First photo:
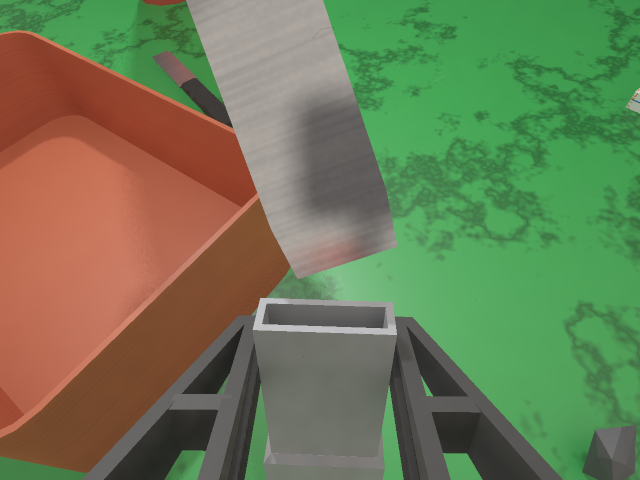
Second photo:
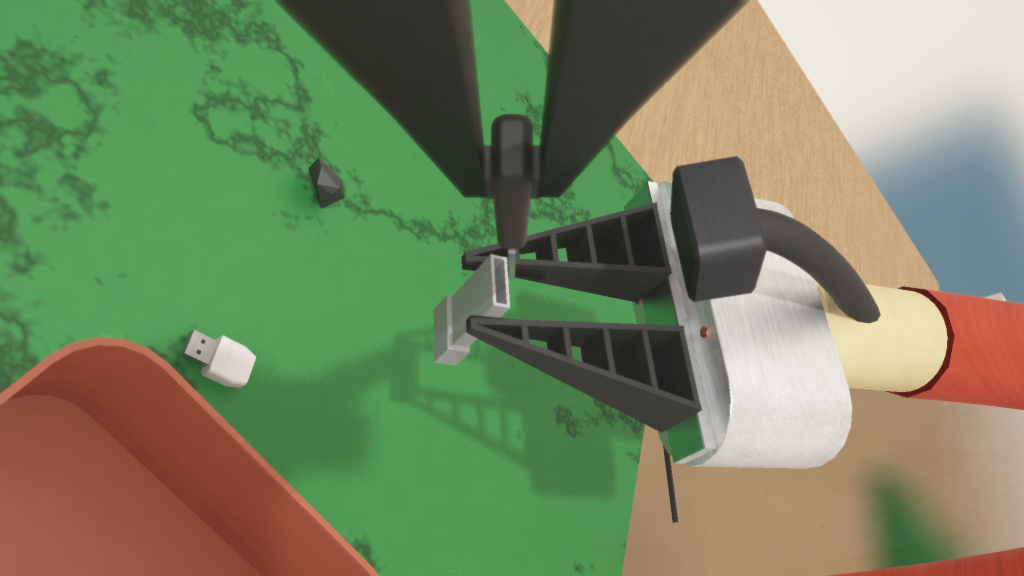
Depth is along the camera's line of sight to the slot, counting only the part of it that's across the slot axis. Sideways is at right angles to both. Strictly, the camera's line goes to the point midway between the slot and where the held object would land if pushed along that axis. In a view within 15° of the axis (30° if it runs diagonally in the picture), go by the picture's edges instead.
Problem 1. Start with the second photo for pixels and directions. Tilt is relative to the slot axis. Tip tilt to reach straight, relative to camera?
34° toward the camera.

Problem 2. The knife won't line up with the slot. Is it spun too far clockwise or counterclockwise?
It's spun 2° too far counterclockwise.

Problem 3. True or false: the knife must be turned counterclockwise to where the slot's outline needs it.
False

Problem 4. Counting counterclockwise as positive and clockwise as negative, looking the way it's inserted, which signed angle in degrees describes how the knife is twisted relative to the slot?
2°

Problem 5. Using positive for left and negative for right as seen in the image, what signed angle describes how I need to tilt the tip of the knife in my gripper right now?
7°

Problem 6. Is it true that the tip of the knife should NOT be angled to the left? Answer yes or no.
no

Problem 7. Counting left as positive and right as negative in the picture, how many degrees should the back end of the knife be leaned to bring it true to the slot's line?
-7°

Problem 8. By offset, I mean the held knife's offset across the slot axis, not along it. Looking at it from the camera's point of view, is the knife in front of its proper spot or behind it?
behind

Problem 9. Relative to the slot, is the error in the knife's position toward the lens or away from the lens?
Away from the lens

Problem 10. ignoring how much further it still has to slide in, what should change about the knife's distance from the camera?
make it closer

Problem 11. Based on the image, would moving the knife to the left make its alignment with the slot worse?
Yes
